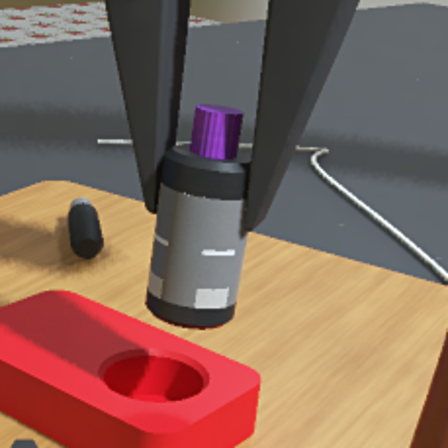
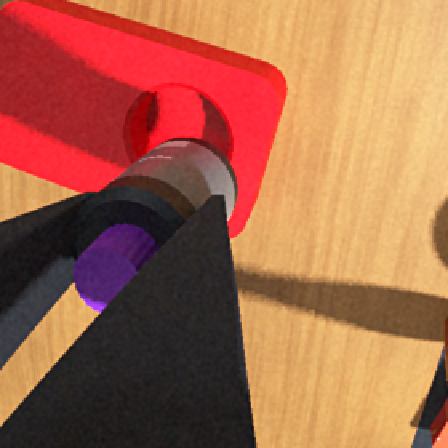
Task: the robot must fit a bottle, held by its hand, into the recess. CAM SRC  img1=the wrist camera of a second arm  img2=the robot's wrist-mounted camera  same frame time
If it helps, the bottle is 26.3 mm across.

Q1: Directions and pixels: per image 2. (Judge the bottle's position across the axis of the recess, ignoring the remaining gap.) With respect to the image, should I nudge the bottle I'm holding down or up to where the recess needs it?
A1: up

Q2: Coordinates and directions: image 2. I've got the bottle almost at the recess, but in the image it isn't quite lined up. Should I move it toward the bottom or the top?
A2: top

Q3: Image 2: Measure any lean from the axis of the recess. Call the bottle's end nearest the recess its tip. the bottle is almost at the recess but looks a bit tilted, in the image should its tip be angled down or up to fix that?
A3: its tip should be angled up.

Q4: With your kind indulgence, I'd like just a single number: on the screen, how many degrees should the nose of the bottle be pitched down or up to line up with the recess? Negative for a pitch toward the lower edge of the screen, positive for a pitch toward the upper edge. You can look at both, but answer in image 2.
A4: +5°

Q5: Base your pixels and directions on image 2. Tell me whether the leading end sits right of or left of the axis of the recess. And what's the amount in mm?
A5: right, 11 mm

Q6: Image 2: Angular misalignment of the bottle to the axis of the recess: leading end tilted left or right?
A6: left
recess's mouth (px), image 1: (154, 374)
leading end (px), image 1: (188, 314)
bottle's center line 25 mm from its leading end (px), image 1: (201, 232)
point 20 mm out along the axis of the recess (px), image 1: (158, 315)
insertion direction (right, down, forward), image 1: [-0.07, 0.89, 0.44]
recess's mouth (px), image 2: (176, 140)
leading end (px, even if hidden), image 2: (190, 184)
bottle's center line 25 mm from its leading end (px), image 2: (162, 216)
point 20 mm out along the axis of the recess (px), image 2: (155, 163)
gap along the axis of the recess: 24 mm
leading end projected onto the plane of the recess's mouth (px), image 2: (212, 153)
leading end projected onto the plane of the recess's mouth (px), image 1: (182, 388)

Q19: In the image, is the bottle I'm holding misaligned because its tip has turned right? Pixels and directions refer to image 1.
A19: No

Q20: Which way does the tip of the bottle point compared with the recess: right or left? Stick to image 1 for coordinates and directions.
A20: Left

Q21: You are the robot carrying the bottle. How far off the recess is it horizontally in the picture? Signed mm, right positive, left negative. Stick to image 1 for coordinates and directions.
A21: +9 mm
